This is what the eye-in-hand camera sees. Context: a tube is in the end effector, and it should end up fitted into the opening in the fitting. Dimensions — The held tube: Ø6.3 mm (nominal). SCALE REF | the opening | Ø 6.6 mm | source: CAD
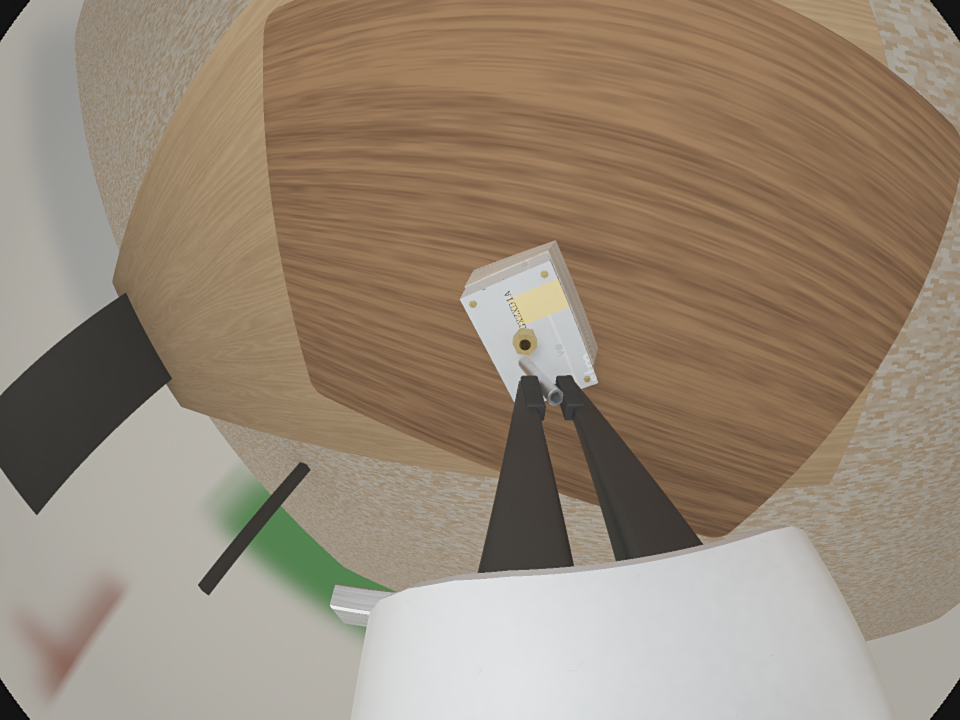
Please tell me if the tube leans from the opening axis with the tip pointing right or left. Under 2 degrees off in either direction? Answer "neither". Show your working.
Tip at [524, 362]
30 mm back along its center line: [541, 381]
If it were straight, that would be at [523, 397]
The difference has a component of 17.4 px right
At about 2.41 px/mm, that's 17.4 / 2.41 = 7.2 mm
Its tail end leans asin(7.2 / 30) = 14° that way, so its tip points left
So: Left

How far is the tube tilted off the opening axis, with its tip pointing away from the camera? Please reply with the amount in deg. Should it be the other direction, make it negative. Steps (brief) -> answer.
Tip at [524, 362]
30 mm back along its center line: [541, 381]
If it were straight, that would be at [523, 397]
The difference has a component of 14.1 px towards the camera
At about 2.02 px/mm, that's 14.1 / 2.02 = 7.0 mm
Its tail end leans asin(7.0 / 30) = 13° that way, so its tip points away from the camera
So: 13

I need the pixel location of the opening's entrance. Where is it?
[525, 344]

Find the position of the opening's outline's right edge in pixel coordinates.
[531, 345]

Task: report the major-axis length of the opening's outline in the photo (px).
12

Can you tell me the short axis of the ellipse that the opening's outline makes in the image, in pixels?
11

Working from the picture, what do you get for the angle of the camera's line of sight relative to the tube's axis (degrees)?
20

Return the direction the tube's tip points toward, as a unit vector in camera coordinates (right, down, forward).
[-0.12, -0.25, 0.96]

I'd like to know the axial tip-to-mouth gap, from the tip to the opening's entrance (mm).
21.6

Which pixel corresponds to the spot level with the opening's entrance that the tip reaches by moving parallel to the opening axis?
[524, 343]

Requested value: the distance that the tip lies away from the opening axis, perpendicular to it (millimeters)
0.8
